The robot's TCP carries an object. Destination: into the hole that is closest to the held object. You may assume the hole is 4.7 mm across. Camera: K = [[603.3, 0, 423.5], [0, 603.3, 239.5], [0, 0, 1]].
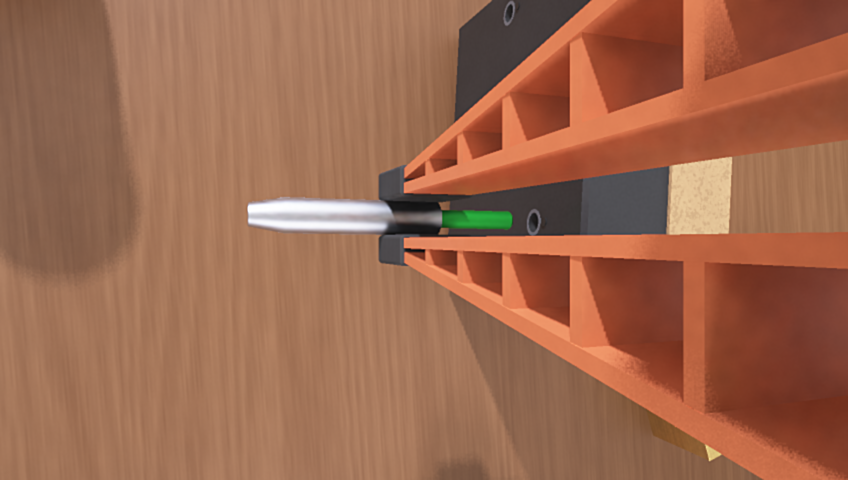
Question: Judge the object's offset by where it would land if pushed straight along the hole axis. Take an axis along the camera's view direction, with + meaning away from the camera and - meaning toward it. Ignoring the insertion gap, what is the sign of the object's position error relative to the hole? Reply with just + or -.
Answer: -

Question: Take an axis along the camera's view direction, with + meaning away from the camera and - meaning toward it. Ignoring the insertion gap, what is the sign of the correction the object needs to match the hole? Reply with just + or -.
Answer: +

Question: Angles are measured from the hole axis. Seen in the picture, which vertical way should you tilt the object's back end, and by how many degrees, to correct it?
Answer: Up, 3°

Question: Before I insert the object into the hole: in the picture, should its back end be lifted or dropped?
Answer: Lifted

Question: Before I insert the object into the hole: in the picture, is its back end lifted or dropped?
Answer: Dropped
